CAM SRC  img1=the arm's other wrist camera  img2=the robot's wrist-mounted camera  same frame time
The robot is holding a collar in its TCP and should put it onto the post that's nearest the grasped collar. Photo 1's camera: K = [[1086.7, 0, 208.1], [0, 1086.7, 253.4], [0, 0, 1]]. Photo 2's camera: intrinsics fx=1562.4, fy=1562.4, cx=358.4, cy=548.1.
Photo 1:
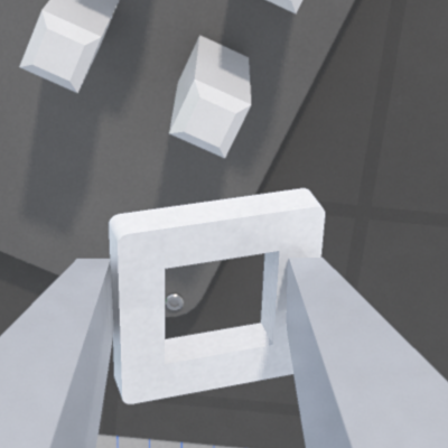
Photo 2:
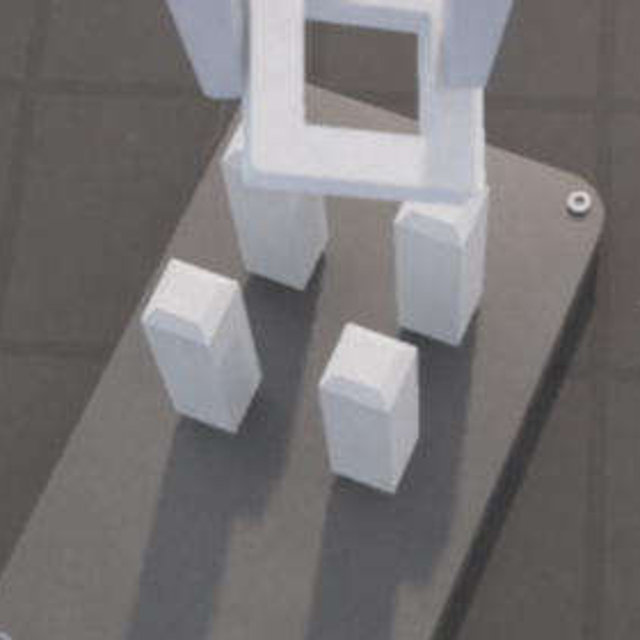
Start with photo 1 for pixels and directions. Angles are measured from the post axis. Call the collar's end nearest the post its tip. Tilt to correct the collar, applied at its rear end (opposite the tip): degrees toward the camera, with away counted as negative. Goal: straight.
8.7°
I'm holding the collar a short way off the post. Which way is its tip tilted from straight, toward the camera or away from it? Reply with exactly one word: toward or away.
toward
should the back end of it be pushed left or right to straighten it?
left
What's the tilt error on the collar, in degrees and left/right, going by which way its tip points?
18.6° left
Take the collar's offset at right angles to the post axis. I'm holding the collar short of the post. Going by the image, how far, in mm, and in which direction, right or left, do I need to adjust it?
1 mm, left
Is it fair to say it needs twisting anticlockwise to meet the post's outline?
No
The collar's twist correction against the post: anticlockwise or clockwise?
The twist correction is clockwise.
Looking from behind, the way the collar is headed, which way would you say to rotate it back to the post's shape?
Clockwise.
